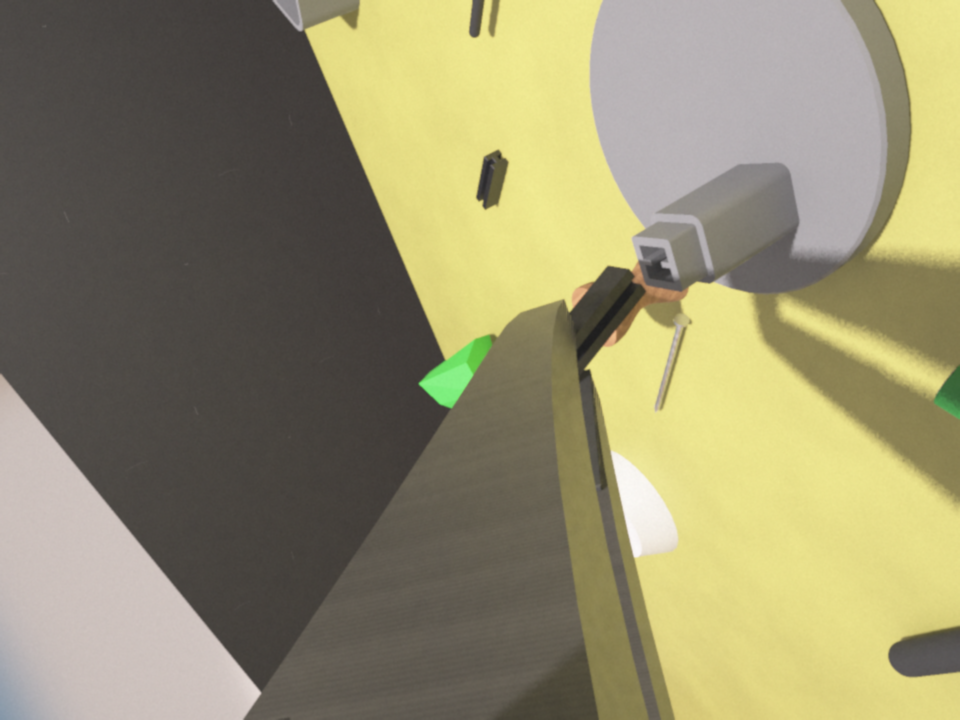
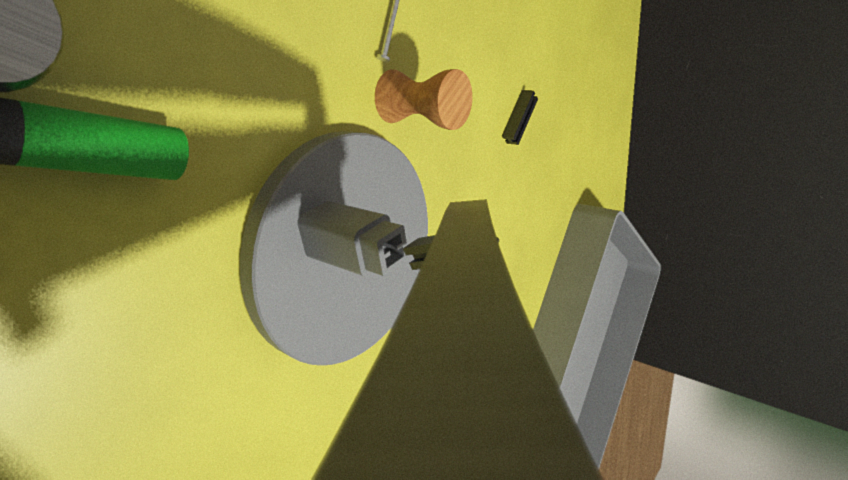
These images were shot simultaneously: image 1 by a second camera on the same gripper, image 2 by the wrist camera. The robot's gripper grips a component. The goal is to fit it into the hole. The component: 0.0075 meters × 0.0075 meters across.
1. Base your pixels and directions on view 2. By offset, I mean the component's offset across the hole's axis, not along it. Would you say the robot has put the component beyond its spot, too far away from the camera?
Yes
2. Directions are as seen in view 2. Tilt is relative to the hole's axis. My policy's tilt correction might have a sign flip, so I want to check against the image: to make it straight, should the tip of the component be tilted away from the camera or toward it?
The tip should be tilted toward the camera.
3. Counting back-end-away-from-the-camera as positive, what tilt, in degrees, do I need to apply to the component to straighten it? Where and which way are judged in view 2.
13 degrees
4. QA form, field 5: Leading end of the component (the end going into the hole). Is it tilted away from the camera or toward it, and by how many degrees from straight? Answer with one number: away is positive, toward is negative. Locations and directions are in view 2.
13°
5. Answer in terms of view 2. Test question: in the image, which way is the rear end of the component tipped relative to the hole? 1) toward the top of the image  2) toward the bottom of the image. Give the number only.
1
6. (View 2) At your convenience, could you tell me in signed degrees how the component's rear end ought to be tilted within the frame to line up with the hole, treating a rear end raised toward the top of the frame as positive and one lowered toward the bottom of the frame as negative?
-16°
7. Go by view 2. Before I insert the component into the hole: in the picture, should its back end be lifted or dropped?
Dropped
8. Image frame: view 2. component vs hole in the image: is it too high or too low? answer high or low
high
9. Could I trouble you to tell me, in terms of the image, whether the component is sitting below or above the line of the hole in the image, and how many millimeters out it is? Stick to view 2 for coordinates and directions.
Above, 0.8 mm
